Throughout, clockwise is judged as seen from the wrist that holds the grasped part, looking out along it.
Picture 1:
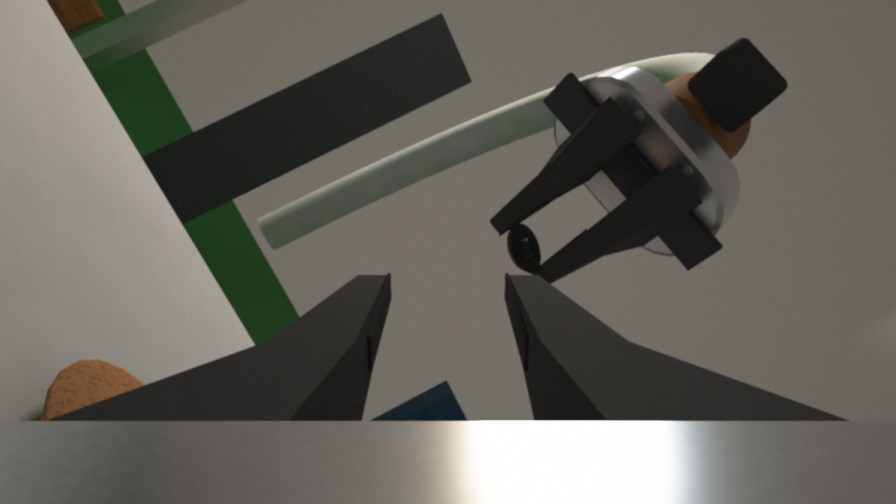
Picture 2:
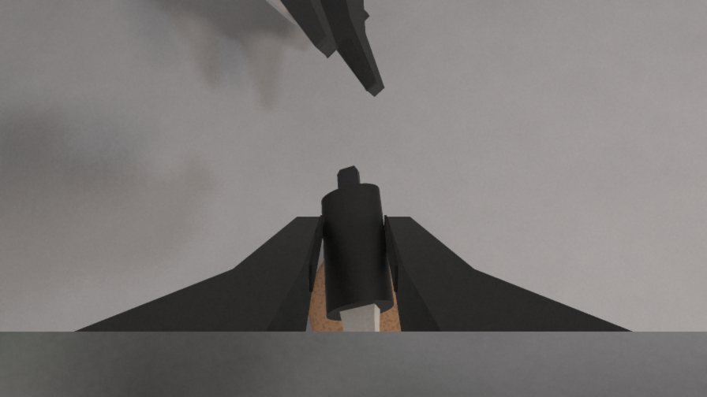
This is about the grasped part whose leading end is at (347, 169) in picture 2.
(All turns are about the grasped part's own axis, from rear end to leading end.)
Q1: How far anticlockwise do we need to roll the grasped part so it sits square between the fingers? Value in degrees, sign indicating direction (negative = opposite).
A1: -21

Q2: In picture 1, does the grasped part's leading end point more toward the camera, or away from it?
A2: toward

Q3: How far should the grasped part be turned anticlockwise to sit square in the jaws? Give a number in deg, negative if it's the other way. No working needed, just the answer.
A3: -21

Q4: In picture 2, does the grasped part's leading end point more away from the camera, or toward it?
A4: away
